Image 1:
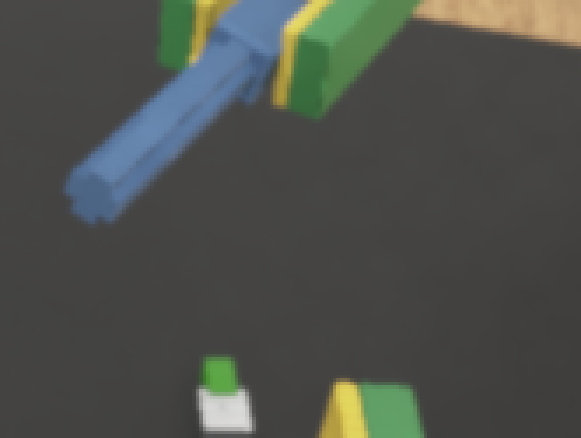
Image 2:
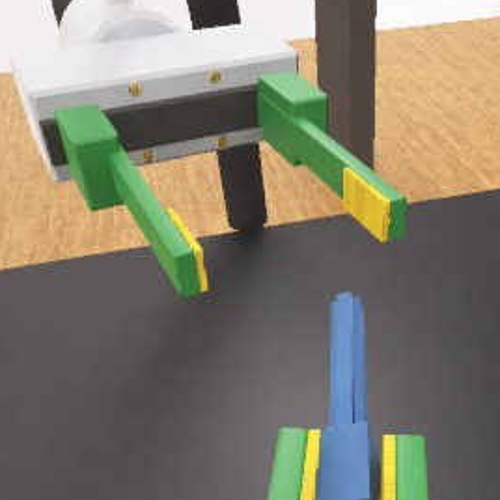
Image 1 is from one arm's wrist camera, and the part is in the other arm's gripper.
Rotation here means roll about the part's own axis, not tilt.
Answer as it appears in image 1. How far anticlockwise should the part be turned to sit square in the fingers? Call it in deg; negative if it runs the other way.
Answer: 17.3
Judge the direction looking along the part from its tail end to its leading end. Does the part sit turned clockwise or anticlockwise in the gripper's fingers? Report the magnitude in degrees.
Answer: Anticlockwise, 17.3 deg
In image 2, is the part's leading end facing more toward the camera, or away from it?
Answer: Away
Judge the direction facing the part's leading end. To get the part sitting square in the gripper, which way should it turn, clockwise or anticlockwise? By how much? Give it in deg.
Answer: Anticlockwise, 17.3 deg
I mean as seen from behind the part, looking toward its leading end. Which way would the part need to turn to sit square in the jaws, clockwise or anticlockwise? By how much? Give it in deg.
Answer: Clockwise, 17.3 deg
